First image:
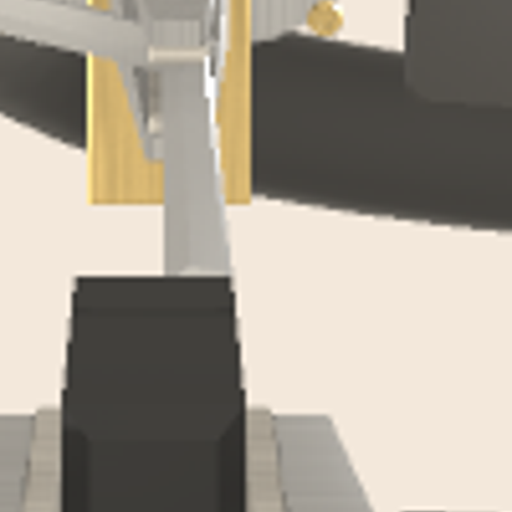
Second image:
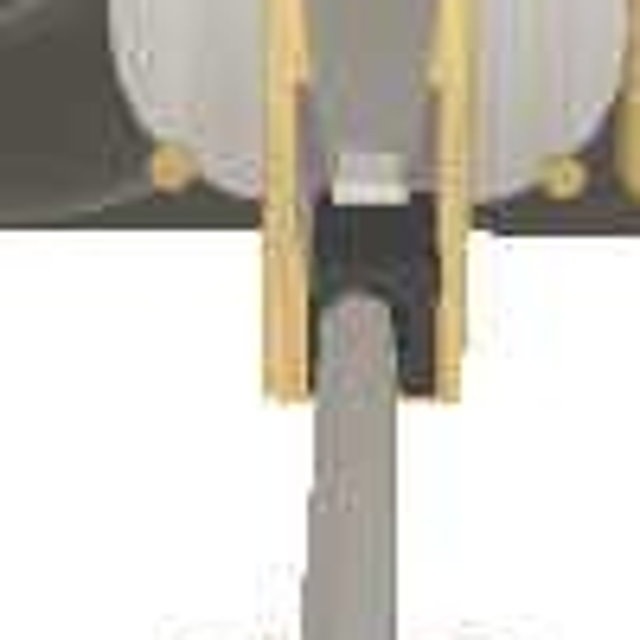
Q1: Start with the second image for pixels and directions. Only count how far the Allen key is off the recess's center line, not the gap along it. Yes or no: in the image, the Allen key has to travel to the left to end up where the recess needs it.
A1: No
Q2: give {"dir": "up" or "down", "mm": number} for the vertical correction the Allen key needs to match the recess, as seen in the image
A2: {"dir": "down", "mm": 3}
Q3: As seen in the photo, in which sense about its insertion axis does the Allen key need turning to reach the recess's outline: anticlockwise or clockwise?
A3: clockwise
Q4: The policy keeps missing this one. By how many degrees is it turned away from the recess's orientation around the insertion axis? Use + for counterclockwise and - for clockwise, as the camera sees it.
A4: 13.8°
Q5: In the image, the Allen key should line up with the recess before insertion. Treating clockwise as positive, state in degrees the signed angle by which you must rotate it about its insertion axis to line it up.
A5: +13.8°
